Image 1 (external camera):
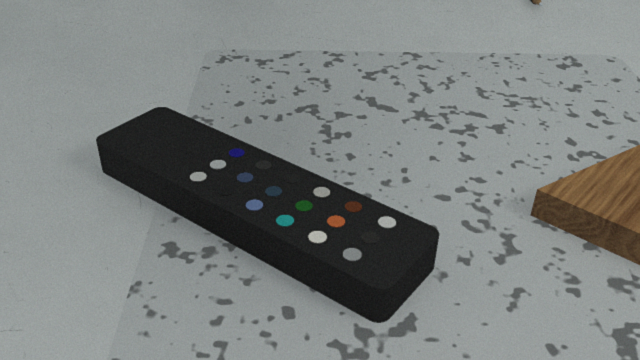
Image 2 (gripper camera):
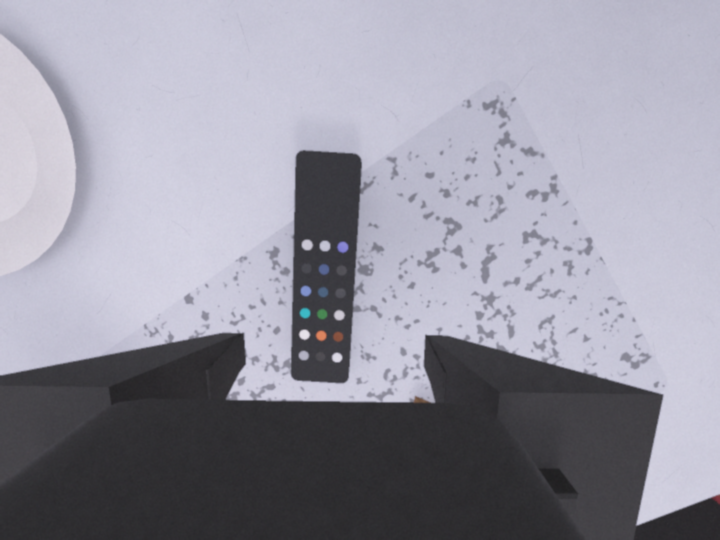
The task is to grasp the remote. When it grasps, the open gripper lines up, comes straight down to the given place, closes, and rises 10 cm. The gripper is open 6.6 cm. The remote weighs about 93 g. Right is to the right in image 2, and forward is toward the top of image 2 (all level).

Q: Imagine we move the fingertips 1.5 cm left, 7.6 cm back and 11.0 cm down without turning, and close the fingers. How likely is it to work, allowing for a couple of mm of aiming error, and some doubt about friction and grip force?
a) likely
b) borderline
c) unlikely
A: b

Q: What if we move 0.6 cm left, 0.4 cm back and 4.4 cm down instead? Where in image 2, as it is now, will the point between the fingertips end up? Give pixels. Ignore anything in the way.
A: (330, 319)

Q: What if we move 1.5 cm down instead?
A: (337, 334)

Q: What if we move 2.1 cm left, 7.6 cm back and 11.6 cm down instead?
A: (322, 374)

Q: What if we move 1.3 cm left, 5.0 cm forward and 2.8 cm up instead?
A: (269, 213)

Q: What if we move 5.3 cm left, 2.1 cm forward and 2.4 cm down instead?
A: (217, 279)

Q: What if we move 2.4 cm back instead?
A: (335, 408)

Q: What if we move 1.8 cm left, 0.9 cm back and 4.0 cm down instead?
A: (305, 330)

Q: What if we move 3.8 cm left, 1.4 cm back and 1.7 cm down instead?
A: (250, 362)
